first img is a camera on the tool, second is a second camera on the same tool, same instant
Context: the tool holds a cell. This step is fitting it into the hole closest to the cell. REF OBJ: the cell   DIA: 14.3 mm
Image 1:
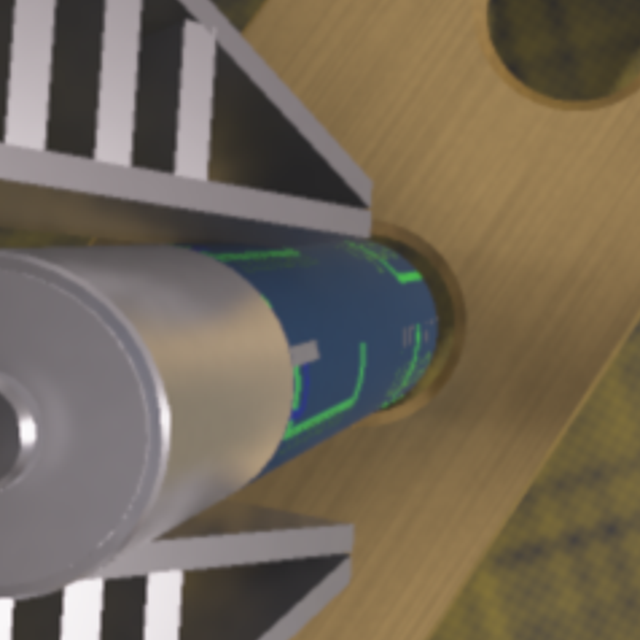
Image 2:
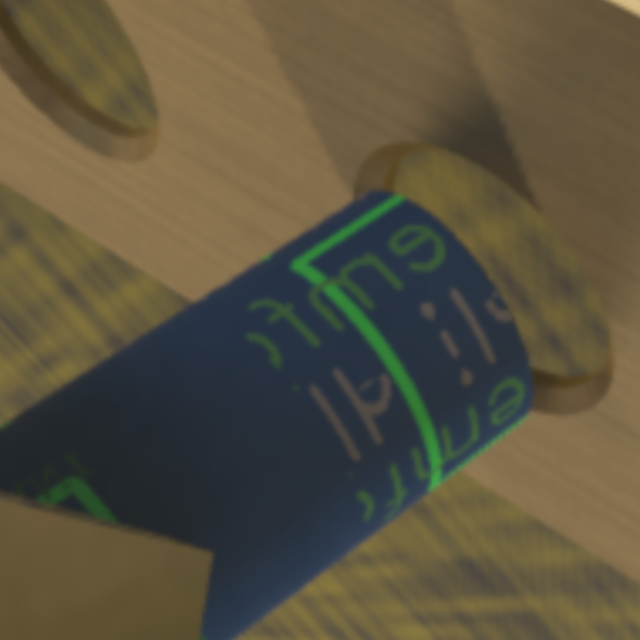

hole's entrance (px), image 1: (360, 322)
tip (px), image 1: (351, 325)
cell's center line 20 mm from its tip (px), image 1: (261, 350)
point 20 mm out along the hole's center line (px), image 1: (305, 306)
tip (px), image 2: (445, 310)
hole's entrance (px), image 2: (480, 287)
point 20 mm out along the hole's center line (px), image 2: (223, 539)
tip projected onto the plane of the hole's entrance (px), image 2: (473, 282)
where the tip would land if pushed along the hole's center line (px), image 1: (356, 326)

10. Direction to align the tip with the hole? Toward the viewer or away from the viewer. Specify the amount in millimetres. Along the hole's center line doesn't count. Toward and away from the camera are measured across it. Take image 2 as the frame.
0.2 mm toward

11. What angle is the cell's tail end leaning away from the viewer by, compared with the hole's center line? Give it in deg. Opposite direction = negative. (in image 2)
+5

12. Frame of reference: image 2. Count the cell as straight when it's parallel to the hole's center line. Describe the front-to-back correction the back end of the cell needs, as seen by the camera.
Leaning toward the camera

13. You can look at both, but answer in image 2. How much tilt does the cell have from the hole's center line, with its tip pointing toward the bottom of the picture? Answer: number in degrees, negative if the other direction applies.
+8

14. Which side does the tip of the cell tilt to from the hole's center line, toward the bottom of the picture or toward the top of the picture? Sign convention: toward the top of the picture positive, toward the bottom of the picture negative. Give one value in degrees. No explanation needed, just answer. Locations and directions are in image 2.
-8

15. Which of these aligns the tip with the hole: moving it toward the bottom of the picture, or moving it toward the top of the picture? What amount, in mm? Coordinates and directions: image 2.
0.4 mm down
